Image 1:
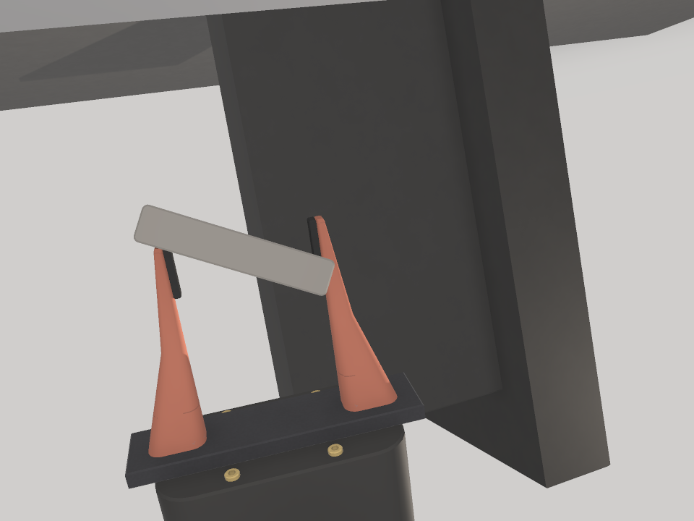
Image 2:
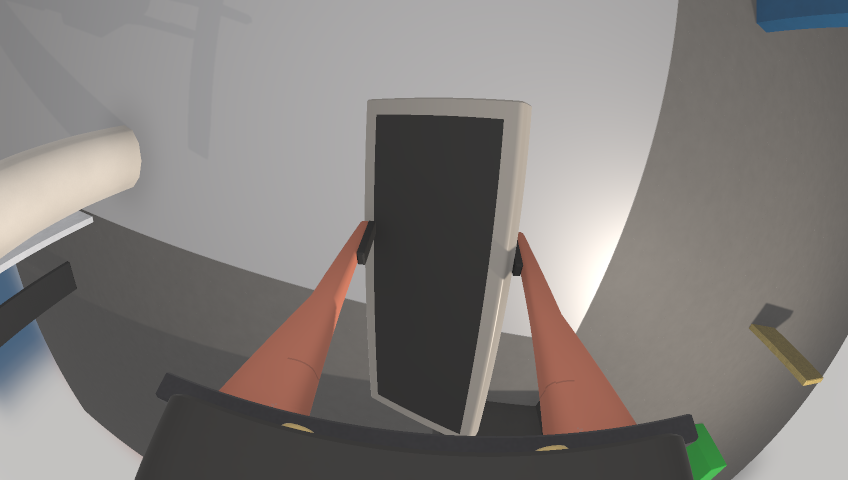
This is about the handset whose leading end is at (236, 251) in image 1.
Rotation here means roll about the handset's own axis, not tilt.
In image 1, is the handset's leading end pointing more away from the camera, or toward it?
Toward
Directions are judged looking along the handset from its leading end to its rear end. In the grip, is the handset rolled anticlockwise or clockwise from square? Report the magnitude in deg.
Clockwise, 28°
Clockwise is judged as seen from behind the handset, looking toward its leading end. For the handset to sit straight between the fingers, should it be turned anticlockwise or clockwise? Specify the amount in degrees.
Clockwise, 28°
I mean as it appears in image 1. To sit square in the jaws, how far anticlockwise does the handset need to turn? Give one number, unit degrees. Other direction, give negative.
28
